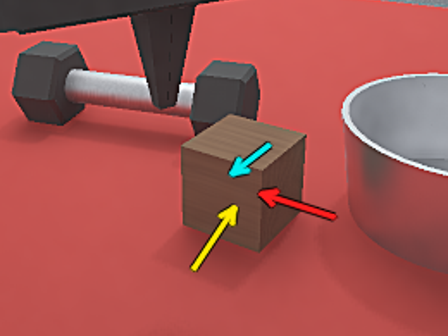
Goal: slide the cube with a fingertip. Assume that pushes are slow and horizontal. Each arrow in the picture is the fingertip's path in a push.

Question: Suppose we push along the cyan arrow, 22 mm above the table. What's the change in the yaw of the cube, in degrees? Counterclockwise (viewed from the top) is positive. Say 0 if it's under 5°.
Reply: 23

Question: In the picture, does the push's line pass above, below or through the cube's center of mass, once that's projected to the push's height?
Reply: Above it

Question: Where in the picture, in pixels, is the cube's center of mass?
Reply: (243, 179)

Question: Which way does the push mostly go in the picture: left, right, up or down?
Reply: left
